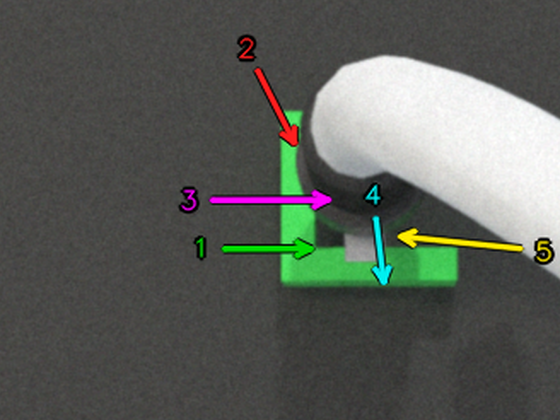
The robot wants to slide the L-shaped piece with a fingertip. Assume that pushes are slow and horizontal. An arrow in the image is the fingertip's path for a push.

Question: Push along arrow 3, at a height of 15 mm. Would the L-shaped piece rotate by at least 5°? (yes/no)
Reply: yes
